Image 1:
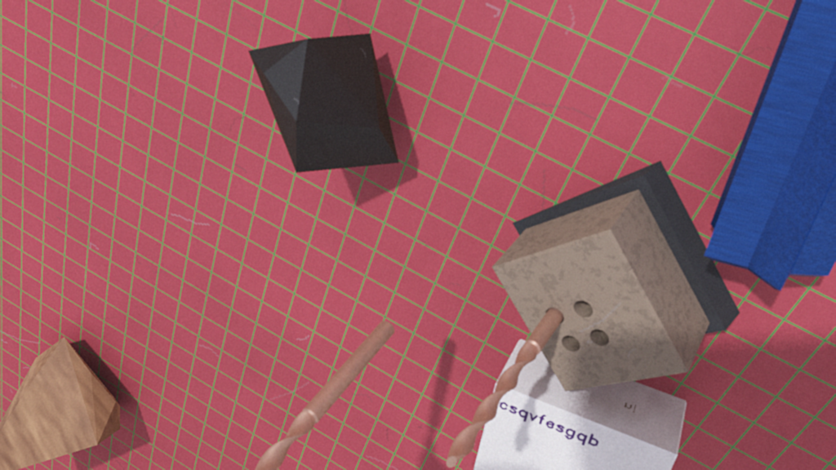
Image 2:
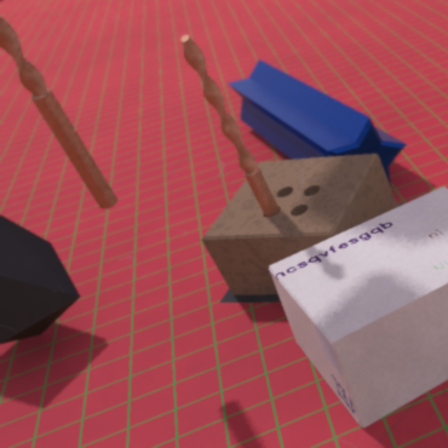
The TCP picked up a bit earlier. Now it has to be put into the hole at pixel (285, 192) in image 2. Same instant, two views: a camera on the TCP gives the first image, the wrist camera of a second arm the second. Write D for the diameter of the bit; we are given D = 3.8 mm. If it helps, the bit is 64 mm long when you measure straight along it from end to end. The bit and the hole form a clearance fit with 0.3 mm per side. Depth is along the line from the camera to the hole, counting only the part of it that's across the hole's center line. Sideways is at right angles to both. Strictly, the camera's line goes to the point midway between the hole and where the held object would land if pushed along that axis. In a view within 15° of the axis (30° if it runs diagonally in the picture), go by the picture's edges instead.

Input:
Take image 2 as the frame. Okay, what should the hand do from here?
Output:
Swing the bit's tail end 4° away from the camera, pivoting on its leading end. Move the bit 34.7 mm right and 9.8 mm away from the camera. Then slide it straight in.

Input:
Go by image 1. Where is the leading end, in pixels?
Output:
(388, 326)

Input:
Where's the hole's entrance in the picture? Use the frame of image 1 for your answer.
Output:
(583, 309)

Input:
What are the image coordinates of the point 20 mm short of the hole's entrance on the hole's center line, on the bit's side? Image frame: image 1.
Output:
(546, 363)

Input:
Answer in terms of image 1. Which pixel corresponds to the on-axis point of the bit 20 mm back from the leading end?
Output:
(335, 387)

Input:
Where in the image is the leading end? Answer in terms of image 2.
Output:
(109, 204)

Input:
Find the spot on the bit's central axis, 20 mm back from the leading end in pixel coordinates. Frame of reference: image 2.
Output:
(62, 128)

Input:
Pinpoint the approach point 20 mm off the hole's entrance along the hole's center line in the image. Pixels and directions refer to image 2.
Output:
(253, 126)

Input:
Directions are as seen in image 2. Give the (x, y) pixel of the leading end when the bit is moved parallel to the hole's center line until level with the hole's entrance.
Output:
(158, 281)

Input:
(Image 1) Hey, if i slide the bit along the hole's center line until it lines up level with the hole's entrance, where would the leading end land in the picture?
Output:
(439, 273)

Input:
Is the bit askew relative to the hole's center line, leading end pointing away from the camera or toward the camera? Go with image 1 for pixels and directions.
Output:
Toward

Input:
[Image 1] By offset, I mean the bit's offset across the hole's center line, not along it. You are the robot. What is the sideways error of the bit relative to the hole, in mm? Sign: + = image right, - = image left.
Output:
-30.1 mm
